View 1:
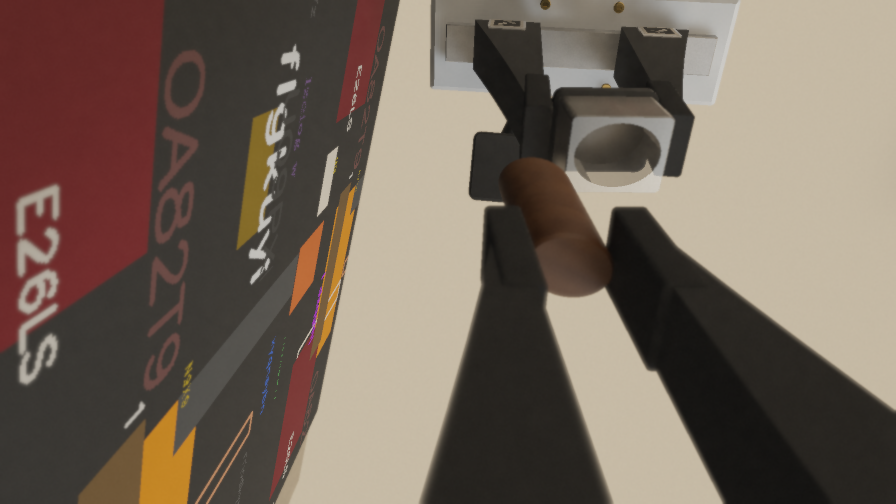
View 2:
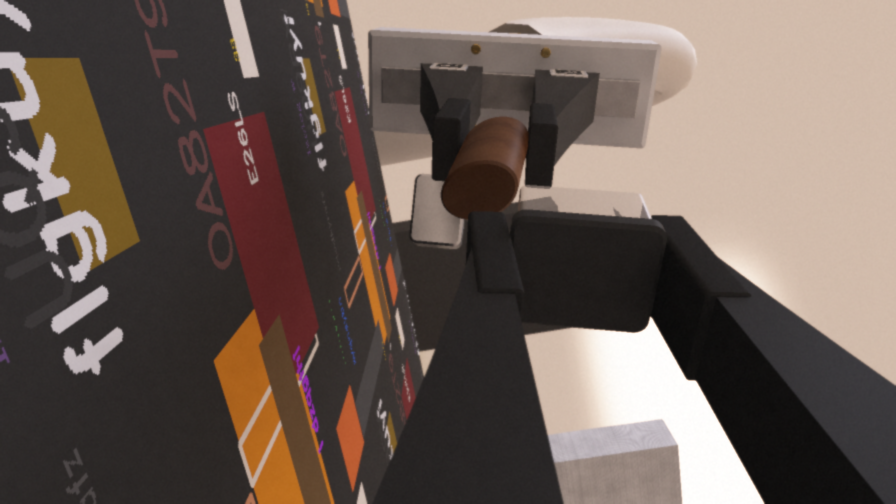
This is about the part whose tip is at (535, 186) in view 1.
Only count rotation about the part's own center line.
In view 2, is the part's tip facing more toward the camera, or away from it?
toward
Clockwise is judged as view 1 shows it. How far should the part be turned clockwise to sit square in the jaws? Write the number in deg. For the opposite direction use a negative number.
-30
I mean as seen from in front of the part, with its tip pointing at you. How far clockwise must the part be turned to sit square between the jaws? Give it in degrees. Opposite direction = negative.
30
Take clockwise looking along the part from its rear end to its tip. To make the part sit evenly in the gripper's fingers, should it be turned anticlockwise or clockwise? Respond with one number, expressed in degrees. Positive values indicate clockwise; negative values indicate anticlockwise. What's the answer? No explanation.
-30
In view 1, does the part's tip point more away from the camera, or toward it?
away
